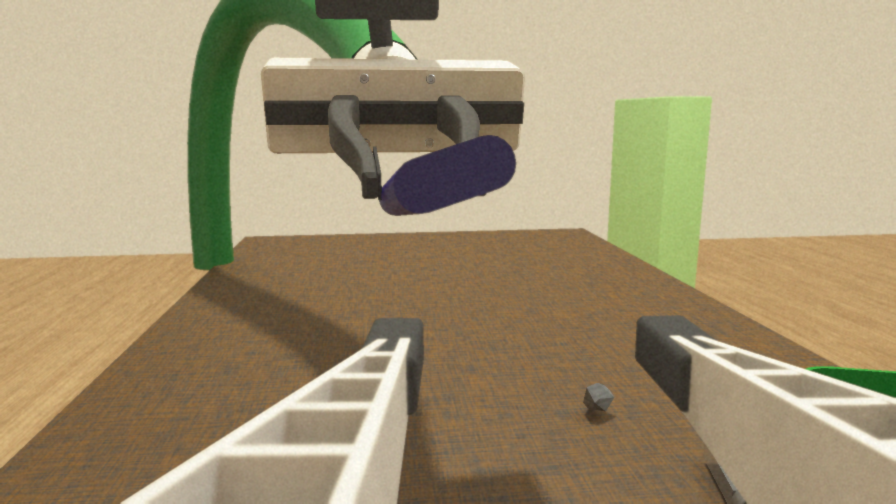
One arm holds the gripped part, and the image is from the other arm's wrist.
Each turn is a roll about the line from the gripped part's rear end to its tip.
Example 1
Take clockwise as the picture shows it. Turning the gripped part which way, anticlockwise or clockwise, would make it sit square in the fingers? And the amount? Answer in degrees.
17 deg clockwise

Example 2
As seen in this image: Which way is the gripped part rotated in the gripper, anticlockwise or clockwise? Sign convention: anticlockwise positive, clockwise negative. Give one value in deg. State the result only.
+17

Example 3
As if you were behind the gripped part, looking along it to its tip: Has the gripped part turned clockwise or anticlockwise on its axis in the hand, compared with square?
Clockwise
